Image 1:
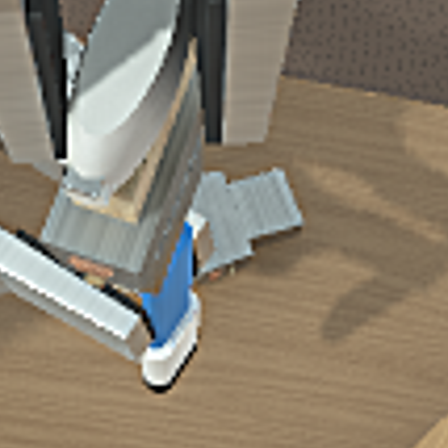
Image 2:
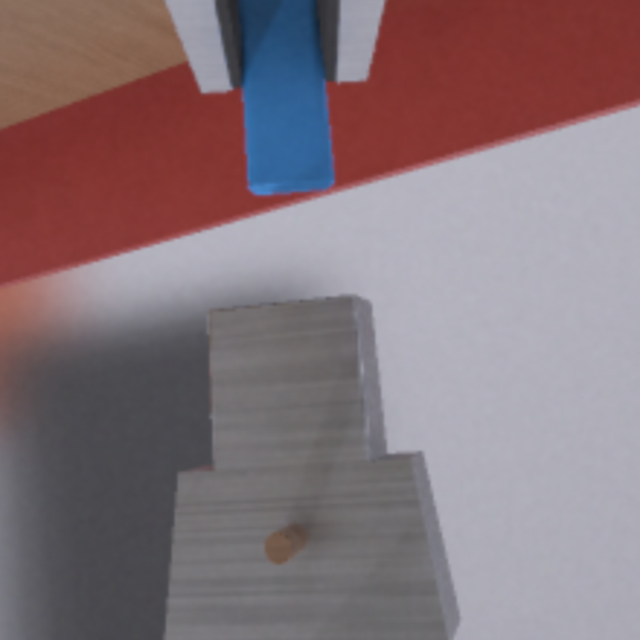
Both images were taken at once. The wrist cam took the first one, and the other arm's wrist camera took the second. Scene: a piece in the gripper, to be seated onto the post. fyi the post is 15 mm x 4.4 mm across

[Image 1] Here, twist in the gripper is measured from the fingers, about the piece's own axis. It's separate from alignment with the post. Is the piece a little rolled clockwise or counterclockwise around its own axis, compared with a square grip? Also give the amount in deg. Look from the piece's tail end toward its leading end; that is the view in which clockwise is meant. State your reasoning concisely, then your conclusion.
Across its leading end, its midline runs from (109, 209) to (181, 233)
Square in the fingers, that would run from (107, 224) to (183, 217)
So it's rolled about 24° clockwise
=> 24° clockwise
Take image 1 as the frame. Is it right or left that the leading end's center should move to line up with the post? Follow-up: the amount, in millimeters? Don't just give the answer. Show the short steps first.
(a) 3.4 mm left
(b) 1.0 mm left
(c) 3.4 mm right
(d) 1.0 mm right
Leading end at (145, 221), post at (166, 252)
Gap along the axis ≈ 19.1 mm
Pushed straight on, it lands at (148, 250)
Its miss has a component of 17.9 px left
Scale that way ≈ 5.28 px/mm
Offset = 17.9 / 5.28 = 3.4 mm
=> c
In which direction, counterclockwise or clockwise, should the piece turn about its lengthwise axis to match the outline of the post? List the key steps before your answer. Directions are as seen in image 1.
Across its leading end, its midline runs from (109, 209) to (181, 233)
Matched to the post, that would run from (114, 200) to (177, 241)
So it's rolled about 15° counterclockwise
=> Clockwise
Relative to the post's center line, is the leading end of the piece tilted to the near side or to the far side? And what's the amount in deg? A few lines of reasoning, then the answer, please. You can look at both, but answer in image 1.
If it were straight, the piece would be seen about 17° from end-on
It's seen about 17° from end-on
Its tail end leans 17 - 17 = 0°
=> 0°
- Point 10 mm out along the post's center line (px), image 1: (165, 238)
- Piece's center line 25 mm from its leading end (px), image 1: (141, 174)
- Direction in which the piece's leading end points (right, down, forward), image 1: [0.00, 0.38, 0.93]
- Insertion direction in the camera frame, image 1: [0.00, 0.38, 0.93]
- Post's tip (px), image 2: (292, 191)
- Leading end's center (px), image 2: (291, 305)
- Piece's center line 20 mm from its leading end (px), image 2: (301, 443)
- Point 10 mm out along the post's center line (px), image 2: (296, 250)
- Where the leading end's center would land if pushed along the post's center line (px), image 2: (282, 187)
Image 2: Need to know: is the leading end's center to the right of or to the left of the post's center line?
Left
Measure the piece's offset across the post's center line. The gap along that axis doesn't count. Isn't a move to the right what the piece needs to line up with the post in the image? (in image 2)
Yes
